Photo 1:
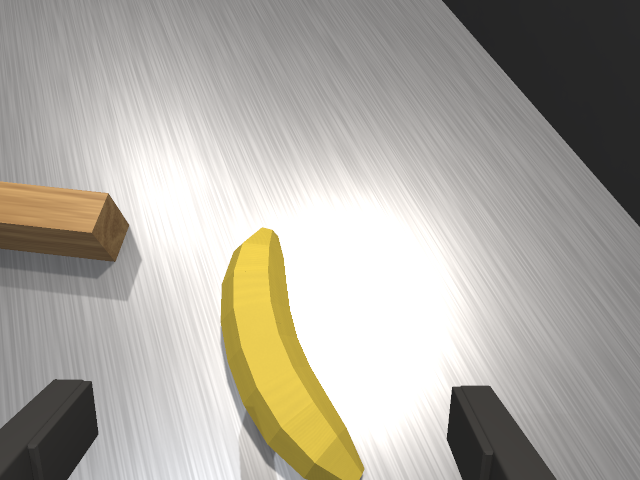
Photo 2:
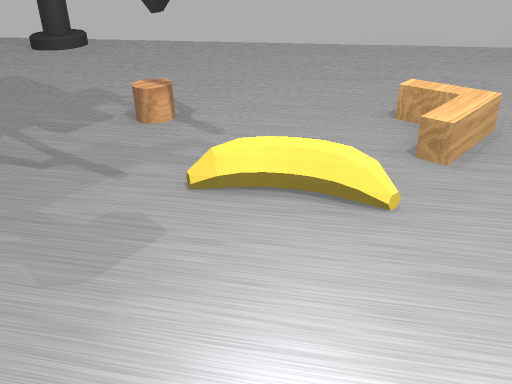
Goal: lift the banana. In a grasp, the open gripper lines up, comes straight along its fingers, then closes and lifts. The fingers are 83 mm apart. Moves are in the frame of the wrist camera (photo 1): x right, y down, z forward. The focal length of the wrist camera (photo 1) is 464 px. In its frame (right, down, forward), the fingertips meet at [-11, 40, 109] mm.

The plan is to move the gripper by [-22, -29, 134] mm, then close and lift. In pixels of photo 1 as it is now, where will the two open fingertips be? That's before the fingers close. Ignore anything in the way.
[176, 259] and [335, 262]

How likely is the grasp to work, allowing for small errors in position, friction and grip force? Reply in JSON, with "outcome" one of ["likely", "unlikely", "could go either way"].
{"outcome": "likely"}

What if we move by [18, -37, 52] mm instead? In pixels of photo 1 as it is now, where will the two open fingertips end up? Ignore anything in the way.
[221, 246] and [459, 250]
